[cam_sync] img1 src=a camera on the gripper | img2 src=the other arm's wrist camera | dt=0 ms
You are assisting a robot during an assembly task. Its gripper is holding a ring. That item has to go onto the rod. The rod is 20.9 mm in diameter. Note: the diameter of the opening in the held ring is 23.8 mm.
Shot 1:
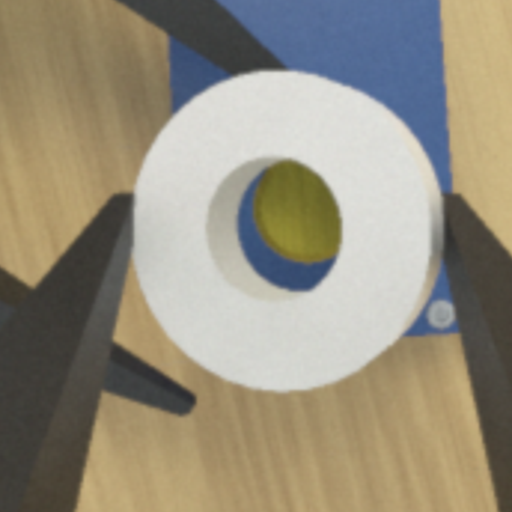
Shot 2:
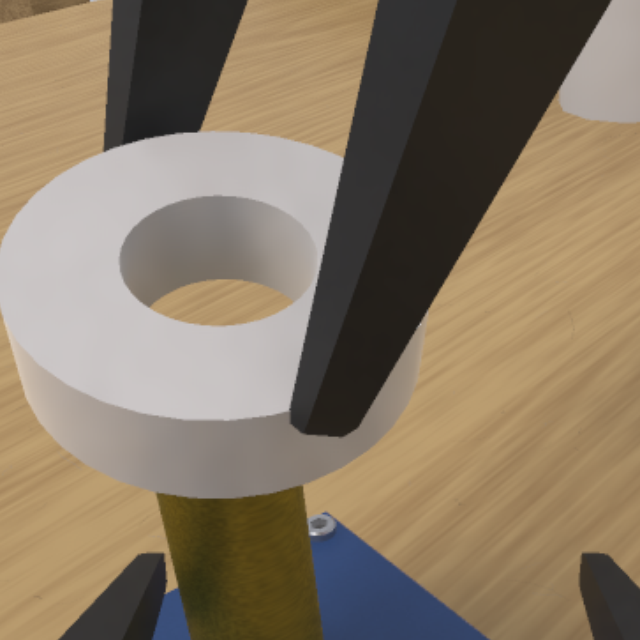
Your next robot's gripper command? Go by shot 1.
Tilt the ring's back end 18° to the right and 3° toward the bottom of the picture, pivoting on its leading end. Shift the ring 1.9 mm to the right and 2.3 mm toward the top of the picture. Then push it straight on.
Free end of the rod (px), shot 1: (308, 208)
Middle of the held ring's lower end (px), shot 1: (298, 224)
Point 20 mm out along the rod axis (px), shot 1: (310, 217)
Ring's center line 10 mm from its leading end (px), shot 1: (280, 227)
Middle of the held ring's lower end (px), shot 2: (224, 340)
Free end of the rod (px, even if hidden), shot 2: (213, 396)
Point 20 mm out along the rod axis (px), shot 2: (187, 259)
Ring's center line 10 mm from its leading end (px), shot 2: (221, 282)
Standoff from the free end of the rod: 8.5 mm
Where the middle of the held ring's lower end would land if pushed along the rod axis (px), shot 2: (234, 396)
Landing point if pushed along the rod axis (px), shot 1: (298, 220)
